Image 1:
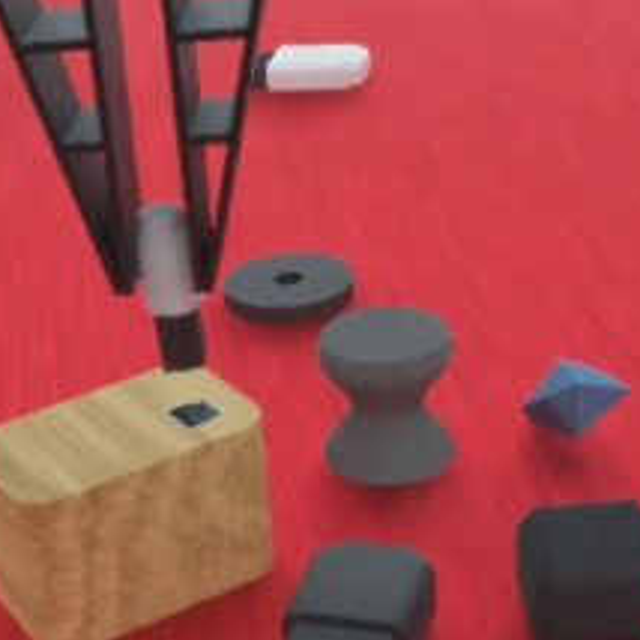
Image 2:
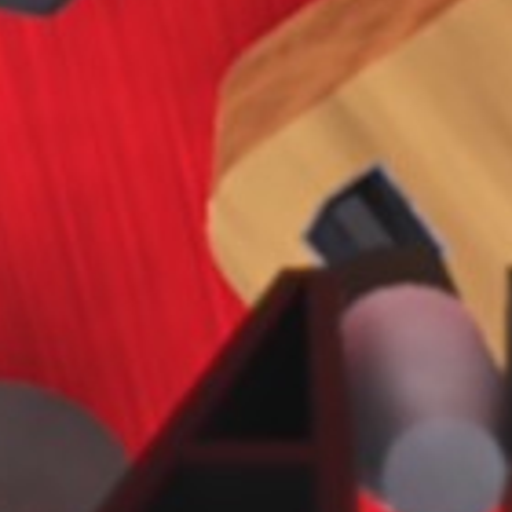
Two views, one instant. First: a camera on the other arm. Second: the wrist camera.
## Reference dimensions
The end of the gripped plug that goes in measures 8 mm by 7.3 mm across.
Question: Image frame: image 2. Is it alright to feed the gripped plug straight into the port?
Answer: Not yet. Tilt the gripped plug's back end 3° left, pivoting on its tip. Turn it 37° counterclockwise, as seen from its back end. Move the gripped plug 1 mm left and 1 mm towards the camera. Then slide it straight in.
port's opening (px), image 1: [195, 413]
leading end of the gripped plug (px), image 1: [186, 361]
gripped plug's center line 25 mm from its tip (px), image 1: [163, 236]
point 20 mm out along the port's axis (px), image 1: [183, 315]
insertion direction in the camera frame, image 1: [0.11, 0.84, 0.53]
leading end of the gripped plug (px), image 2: [385, 298]
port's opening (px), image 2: [368, 237]
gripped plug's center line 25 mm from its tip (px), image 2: [432, 440]
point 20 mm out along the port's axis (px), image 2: [384, 339]
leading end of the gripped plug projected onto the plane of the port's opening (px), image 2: [377, 247]
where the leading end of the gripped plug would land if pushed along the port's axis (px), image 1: [192, 411]
